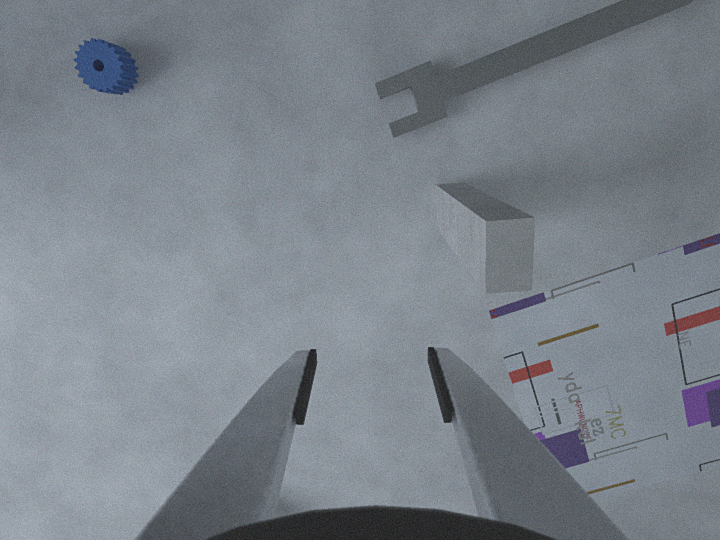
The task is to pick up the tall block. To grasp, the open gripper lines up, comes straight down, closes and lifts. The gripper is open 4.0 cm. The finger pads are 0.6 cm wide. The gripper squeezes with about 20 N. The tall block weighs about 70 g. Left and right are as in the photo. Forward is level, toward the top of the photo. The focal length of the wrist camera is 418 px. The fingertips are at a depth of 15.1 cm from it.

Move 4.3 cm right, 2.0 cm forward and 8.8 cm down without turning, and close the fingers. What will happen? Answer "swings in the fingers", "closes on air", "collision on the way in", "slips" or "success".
collision on the way in
